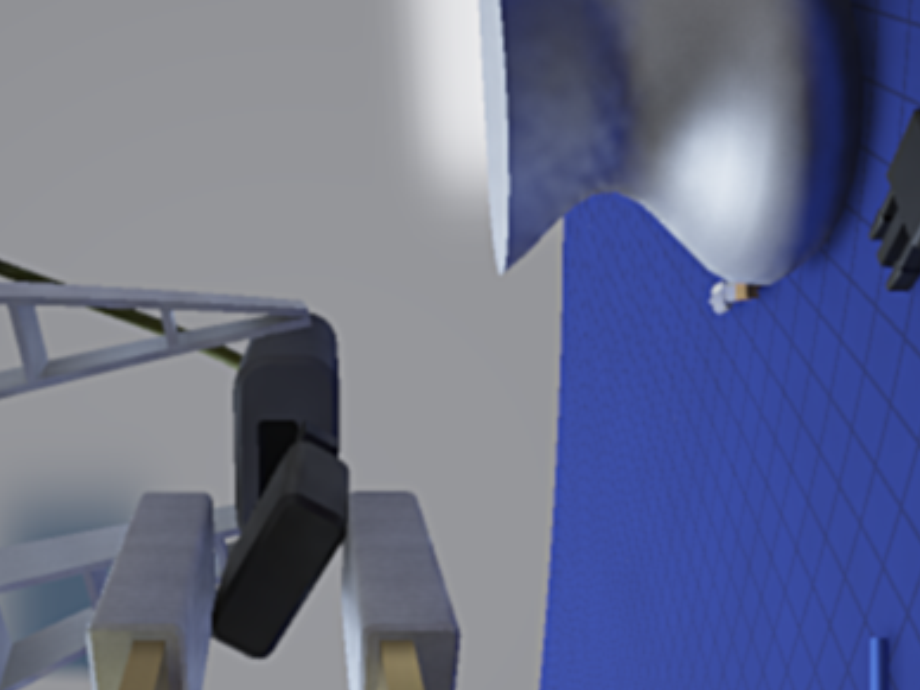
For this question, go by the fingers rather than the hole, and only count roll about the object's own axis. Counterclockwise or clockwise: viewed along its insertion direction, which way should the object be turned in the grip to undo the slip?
It should be turned counterclockwise in the grip.

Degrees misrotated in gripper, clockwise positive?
+29°

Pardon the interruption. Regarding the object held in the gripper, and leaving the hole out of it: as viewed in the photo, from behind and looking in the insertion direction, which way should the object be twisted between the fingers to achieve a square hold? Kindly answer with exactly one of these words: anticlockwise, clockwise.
anticlockwise

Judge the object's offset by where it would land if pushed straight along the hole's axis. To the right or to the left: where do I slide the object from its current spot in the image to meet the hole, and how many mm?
To the left, 3 mm

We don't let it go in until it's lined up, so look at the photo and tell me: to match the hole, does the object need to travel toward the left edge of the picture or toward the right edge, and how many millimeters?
Toward the left edge, 3 mm

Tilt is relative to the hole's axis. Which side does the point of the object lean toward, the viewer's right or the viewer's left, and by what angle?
The viewer's right, 2°

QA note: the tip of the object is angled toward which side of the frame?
Right

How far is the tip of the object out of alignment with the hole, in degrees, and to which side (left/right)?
2 degrees, right

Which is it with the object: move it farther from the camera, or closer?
Move it farther from the camera, 3 mm.

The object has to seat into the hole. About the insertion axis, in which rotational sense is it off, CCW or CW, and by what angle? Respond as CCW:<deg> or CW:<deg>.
CW:29

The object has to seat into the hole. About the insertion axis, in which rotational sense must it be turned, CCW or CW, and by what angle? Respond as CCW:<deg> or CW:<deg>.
CCW:29
